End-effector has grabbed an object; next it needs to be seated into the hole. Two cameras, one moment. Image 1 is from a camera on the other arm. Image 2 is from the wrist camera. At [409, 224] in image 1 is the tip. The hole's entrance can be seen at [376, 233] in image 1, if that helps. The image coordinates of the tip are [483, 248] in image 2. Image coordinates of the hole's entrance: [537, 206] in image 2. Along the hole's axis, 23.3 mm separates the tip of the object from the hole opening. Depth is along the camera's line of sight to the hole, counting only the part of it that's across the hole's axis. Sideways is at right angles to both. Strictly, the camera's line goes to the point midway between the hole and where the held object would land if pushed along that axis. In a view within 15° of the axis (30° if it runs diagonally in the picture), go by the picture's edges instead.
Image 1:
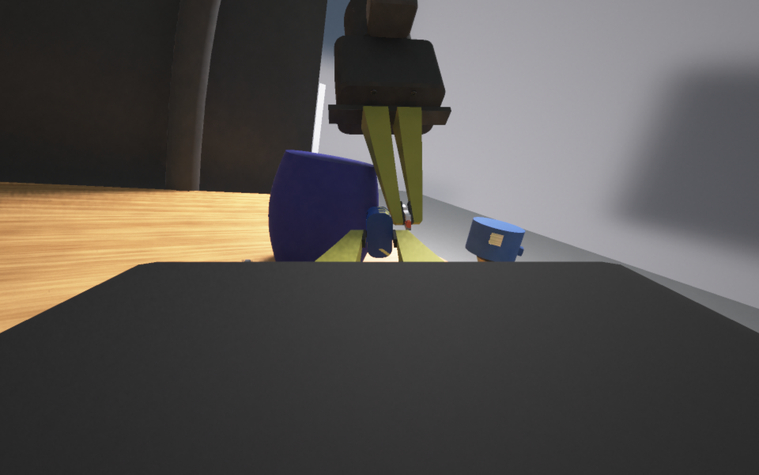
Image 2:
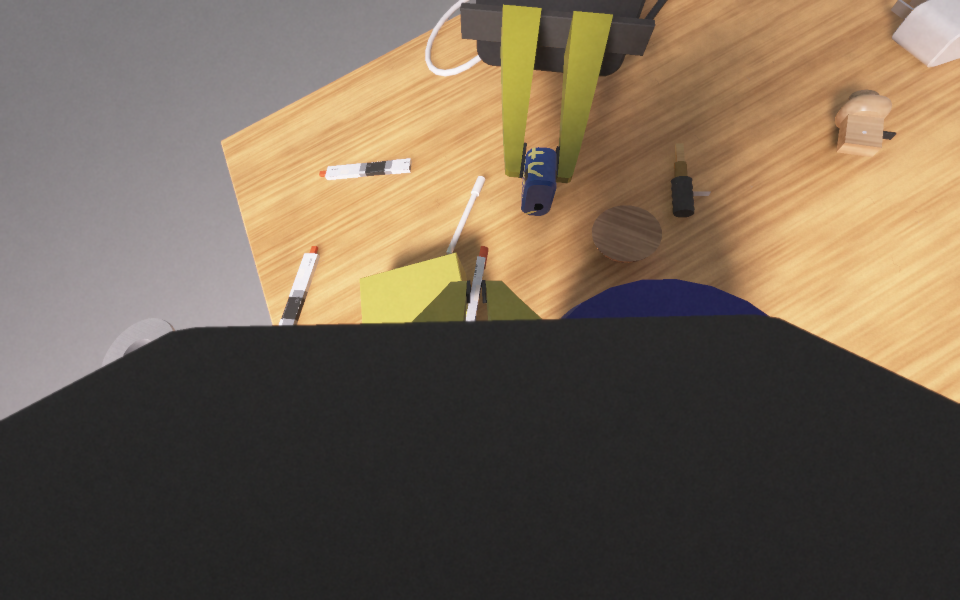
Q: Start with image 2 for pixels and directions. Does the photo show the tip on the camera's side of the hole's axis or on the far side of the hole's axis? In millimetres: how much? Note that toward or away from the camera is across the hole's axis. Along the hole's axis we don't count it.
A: 0.3 mm to the far side
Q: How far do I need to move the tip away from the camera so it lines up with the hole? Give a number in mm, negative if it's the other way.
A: -0.3
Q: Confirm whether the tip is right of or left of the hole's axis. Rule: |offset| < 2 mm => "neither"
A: left
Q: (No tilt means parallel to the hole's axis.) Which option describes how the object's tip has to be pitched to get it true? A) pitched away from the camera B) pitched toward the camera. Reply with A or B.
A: A
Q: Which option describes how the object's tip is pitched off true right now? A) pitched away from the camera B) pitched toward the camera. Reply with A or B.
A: B
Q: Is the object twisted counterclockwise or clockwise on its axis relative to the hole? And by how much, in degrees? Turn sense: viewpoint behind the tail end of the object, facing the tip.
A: Hard to tell from this view: probably between 25 degrees clockwise and 7 degrees counterclockwise. A closer look or another angle would help.
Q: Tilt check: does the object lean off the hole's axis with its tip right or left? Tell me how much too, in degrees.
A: 5 degrees right
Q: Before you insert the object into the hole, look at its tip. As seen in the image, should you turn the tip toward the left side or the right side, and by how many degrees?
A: The left side, 5 degrees
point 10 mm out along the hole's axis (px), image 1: [375, 228]
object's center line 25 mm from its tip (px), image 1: [406, 219]
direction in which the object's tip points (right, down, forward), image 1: [-0.02, 0.22, -0.98]
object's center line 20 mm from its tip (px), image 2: [476, 289]
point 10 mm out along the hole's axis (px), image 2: [537, 224]
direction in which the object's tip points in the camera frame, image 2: [0.17, -0.94, 0.29]
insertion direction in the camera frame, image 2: [0.08, -0.92, 0.38]
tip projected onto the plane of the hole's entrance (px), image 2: [487, 205]
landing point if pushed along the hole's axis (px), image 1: [415, 234]
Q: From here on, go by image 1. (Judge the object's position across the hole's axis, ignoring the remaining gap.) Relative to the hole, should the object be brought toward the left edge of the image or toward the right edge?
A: It should be brought toward the left edge.
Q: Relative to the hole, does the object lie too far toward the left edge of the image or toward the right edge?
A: It lies too far toward the right edge.
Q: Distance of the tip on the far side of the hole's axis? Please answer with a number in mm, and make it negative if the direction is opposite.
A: +10.3
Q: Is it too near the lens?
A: No
